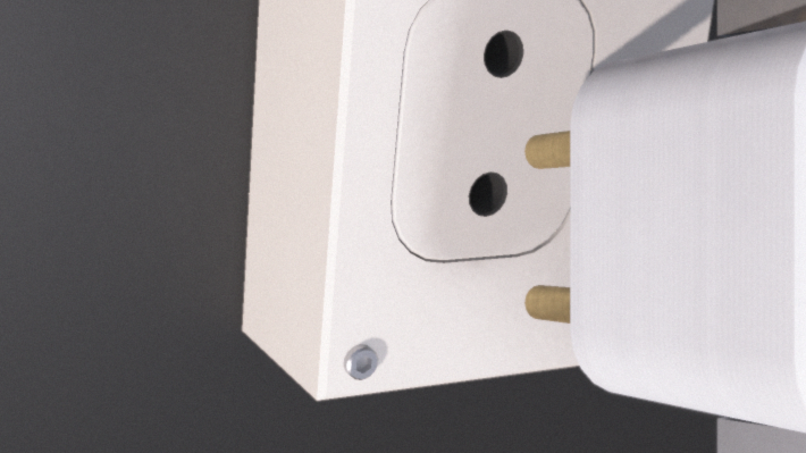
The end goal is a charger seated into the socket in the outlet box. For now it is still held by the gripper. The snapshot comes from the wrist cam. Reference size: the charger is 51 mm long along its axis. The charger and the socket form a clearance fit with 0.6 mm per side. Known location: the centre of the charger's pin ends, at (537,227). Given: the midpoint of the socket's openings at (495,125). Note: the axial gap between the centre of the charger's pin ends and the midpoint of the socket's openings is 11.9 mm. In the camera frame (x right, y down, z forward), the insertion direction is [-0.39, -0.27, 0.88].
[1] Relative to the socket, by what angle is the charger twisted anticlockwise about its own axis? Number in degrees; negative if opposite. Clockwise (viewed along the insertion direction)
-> -3
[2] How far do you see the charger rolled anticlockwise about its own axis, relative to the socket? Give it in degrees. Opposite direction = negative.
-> -3
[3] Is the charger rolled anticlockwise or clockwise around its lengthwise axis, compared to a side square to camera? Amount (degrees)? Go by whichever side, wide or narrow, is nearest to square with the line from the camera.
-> 0°
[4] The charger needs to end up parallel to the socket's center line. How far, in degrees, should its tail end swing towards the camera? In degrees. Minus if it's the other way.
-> -7
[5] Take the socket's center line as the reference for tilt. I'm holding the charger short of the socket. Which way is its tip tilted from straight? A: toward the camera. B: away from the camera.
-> B
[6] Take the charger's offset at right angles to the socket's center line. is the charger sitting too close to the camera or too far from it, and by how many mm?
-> too far from the camera, 3.2 mm
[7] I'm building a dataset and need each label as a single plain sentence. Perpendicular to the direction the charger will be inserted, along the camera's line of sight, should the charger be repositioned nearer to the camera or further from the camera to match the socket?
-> It should be repositioned nearer to the camera.
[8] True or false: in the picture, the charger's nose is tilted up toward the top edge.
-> False
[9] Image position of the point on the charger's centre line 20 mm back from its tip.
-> (644,227)
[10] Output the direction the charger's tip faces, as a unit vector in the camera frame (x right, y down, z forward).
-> [-0.36, 0.00, 0.93]
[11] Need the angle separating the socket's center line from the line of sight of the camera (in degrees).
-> 37
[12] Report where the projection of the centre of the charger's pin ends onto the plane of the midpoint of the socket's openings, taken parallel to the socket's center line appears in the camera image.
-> (484,203)
